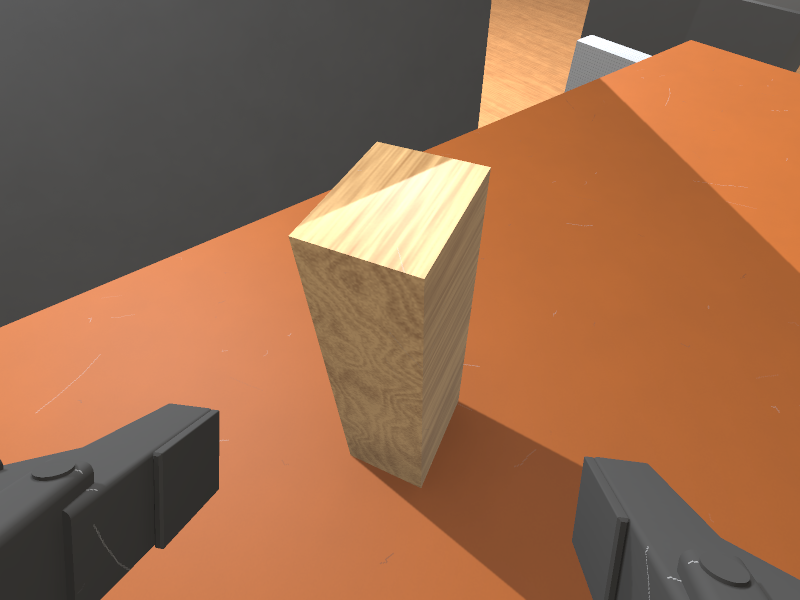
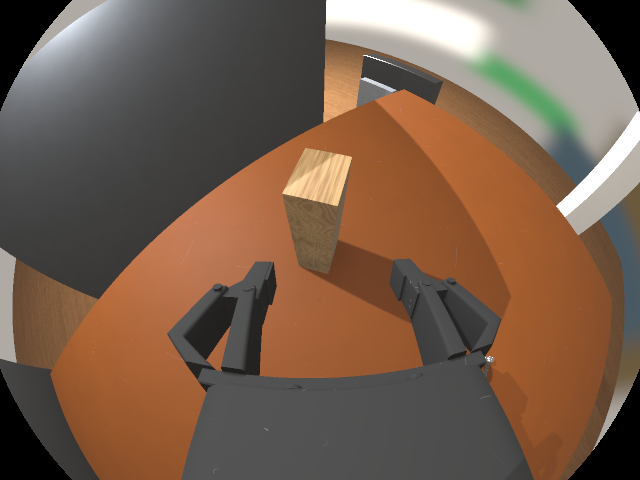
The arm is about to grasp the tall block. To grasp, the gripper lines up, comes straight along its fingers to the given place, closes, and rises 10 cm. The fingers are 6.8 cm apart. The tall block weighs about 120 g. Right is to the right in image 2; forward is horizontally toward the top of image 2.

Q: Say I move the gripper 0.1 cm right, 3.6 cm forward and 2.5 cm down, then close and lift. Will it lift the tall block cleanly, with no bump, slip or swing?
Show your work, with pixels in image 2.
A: Open fingertips: (286, 238) and (375, 237)
Their height above the table: 8.7 cm
Way in: clear.
The fingers overlap it by 0.8 cm from their tips.
They only catch its edge, so the first finger pushes it aside.
Answer: No.

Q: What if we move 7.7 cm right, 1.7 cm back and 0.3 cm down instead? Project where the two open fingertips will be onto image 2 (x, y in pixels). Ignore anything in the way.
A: (407, 302) and (487, 290)

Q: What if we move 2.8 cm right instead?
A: (323, 274) and (430, 269)
